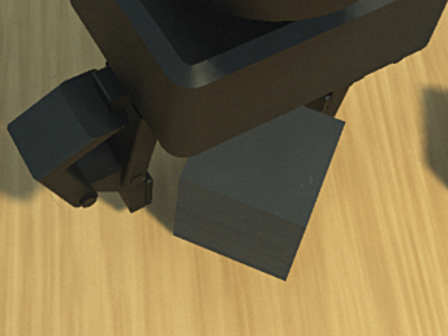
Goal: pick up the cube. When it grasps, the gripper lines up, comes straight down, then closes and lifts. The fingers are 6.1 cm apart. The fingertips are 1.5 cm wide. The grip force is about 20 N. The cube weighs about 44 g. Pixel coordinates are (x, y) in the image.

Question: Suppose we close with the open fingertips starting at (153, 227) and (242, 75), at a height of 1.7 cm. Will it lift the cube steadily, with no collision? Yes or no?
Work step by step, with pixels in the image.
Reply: Way in: clear.
The fingers overlap it by 1.9 cm from their tips.
Width at the pads: 3.5 cm
Once gripped, the pads press on it head-on.
Weight: about 44 g
Center of mass: (256, 180), 1.7 cm horizontally from the middle of where it's gripped
The pads can hold that.
Answer: Yes
